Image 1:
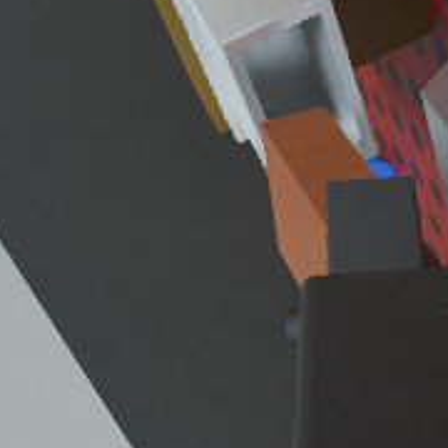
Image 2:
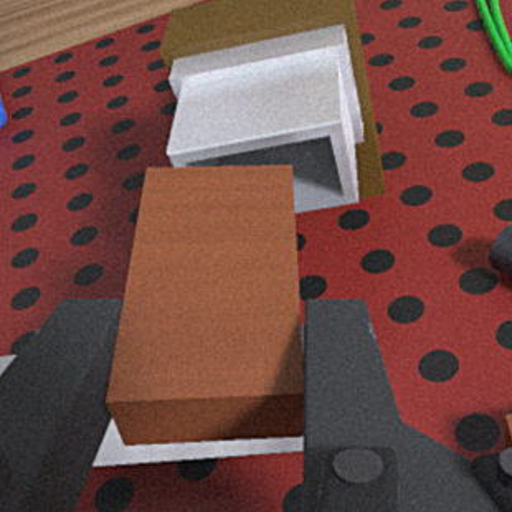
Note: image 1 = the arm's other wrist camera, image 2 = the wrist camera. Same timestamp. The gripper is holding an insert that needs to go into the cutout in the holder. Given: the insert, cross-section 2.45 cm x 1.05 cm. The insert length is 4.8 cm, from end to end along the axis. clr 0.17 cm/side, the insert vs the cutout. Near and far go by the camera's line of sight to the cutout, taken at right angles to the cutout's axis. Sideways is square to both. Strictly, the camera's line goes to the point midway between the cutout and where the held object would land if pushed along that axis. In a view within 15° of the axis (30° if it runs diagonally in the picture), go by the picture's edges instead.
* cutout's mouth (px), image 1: x=305, y=103
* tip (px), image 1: x=300, y=181
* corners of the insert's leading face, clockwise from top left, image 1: x=260, y=122, x=324, y=105, x=337, y=233, x=279, y=250
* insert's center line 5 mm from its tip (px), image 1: x=311, y=197
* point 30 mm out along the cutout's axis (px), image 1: x=373, y=208
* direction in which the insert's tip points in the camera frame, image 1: [-0.37, -0.65, 0.67]
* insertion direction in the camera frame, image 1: [-0.36, -0.68, 0.63]
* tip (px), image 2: x=223, y=191
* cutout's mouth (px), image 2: x=266, y=179
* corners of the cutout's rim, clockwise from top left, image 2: x=184, y=163, x=330, y=135, x=344, y=195, x=209, y=219
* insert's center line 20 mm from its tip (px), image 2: x=219, y=271
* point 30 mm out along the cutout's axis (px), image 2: x=258, y=292
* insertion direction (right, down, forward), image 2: [-0.03, -0.76, 0.64]
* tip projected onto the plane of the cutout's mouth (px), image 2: x=227, y=156
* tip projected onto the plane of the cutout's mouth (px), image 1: x=280, y=147
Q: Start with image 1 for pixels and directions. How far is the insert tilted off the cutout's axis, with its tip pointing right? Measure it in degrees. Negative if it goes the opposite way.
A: -1
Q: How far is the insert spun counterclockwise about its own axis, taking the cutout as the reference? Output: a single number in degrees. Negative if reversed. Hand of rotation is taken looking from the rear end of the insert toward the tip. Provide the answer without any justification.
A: -13
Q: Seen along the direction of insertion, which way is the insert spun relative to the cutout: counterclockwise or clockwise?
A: It's spun clockwise.
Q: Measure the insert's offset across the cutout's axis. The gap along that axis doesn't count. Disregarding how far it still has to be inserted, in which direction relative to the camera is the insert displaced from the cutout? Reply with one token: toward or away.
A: away
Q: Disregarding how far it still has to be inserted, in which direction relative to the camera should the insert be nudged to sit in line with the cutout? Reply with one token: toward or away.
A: toward
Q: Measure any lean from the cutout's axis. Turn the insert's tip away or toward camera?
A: toward
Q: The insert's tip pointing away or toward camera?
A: away
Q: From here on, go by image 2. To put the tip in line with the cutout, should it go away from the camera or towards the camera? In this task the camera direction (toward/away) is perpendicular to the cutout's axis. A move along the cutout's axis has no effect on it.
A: away
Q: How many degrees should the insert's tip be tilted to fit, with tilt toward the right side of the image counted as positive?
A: 3°
